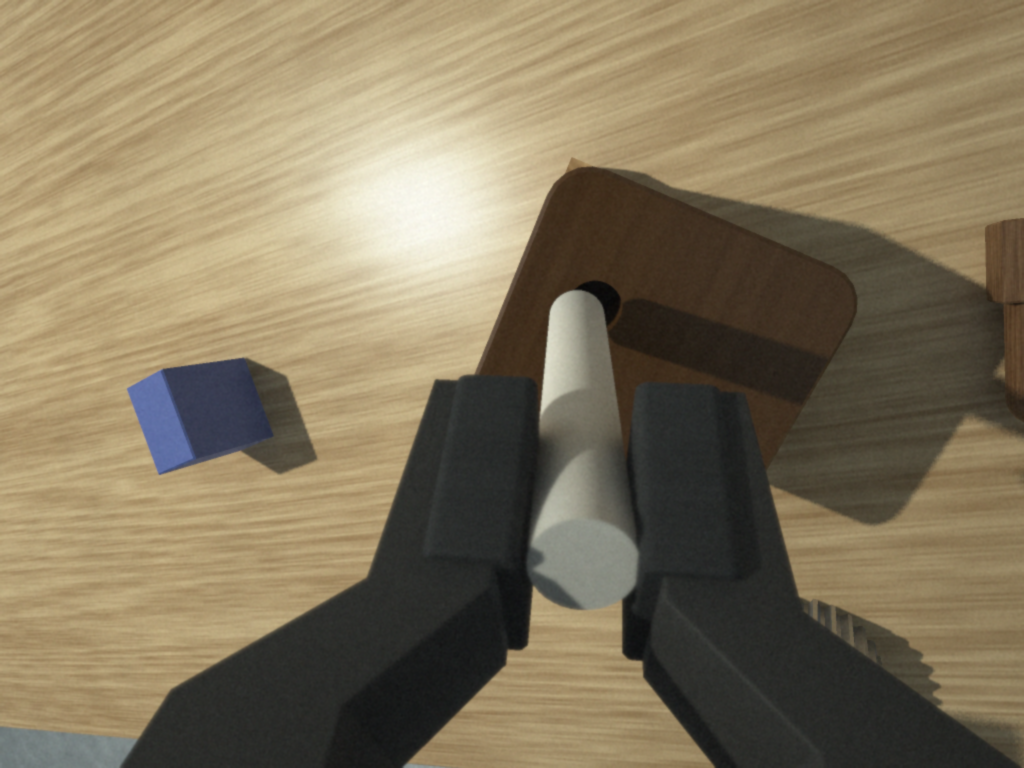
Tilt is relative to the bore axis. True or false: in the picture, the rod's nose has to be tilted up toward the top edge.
False

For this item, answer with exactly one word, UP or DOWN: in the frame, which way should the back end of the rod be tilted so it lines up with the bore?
UP

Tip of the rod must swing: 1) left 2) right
2

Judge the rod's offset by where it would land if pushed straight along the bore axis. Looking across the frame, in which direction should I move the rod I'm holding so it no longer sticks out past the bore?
To the right.

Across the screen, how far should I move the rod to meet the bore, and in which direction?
3.3 mm to the right
